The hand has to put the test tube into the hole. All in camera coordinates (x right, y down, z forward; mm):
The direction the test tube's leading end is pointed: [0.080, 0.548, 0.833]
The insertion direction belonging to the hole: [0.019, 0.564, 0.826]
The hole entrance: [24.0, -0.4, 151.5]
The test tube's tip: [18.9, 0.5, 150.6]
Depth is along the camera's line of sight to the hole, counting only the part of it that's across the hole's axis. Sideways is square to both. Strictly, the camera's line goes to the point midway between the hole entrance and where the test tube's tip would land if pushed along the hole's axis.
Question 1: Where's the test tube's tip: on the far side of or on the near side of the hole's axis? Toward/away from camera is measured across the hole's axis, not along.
near side
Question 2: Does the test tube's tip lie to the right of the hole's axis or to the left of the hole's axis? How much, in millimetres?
4.7 mm left
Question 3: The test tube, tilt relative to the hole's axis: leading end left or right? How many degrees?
3° right
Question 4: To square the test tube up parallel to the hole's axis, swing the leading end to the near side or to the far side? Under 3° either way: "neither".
neither
